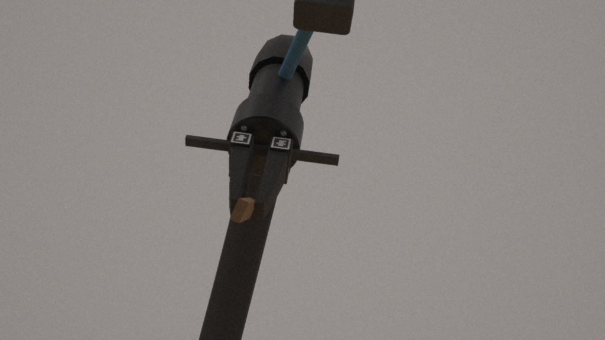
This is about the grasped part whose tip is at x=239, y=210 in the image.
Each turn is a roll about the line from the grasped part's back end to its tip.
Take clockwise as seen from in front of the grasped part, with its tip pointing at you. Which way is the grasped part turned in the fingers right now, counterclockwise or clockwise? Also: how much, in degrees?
clockwise, 18 degrees
